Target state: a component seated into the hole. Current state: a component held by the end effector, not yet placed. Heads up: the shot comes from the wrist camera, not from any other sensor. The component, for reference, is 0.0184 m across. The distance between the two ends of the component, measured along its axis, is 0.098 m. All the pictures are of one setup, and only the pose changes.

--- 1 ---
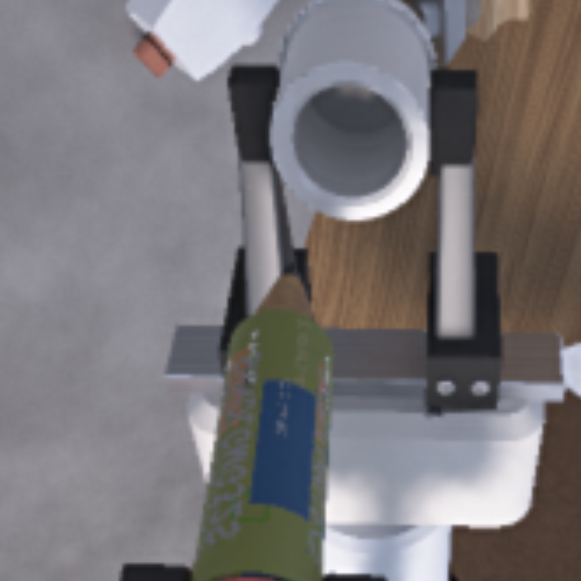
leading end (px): (290, 267)
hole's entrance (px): (349, 146)
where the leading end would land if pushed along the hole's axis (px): (291, 264)

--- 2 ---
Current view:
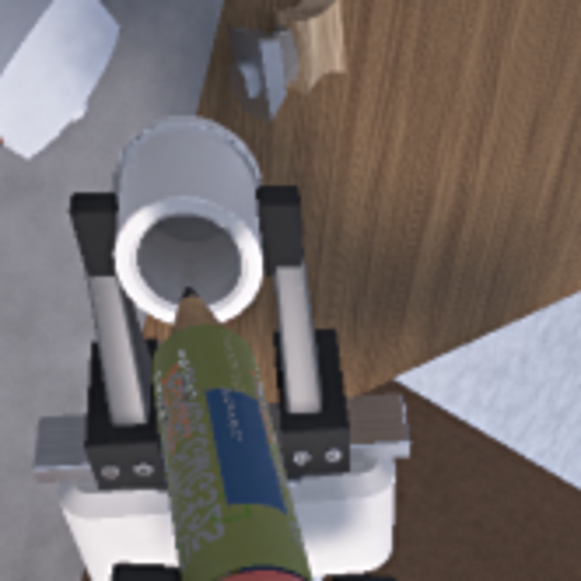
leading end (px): (188, 290)
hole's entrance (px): (189, 266)
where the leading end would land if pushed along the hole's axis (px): (188, 276)

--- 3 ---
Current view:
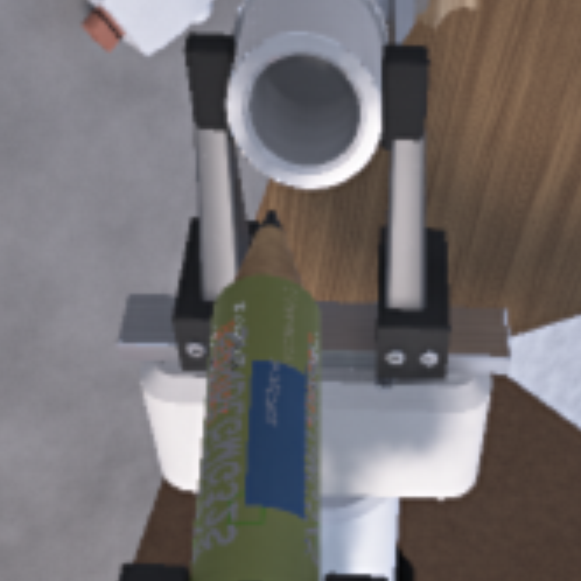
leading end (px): (271, 214)
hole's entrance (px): (304, 115)
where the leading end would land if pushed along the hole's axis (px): (276, 183)

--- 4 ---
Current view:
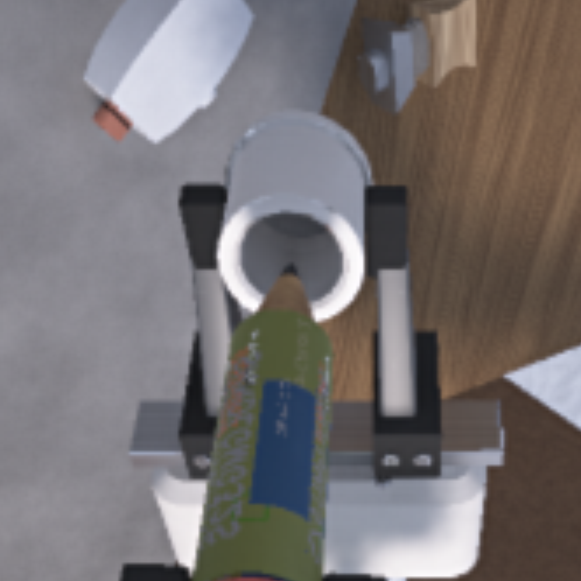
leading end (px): (290, 267)
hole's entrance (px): (291, 264)
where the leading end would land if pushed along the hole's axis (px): (291, 264)

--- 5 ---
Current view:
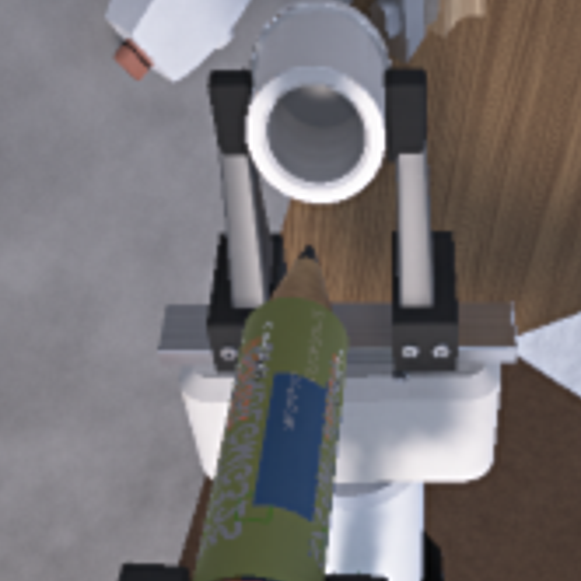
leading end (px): (309, 249)
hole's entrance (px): (315, 138)
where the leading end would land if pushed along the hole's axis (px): (316, 175)

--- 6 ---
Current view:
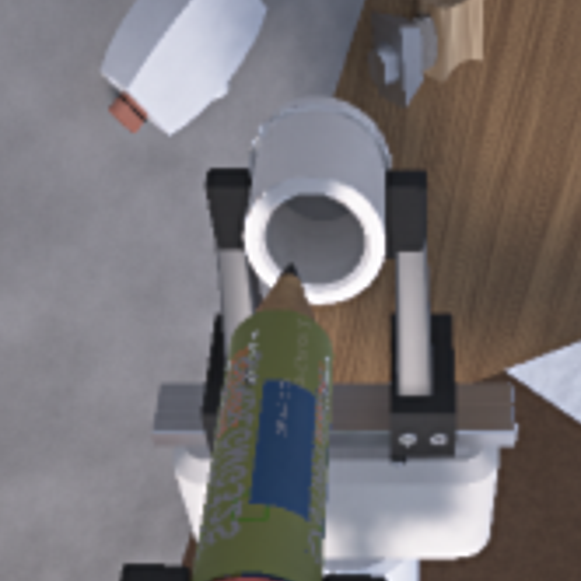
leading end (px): (290, 267)
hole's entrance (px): (315, 244)
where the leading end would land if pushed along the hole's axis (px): (293, 240)
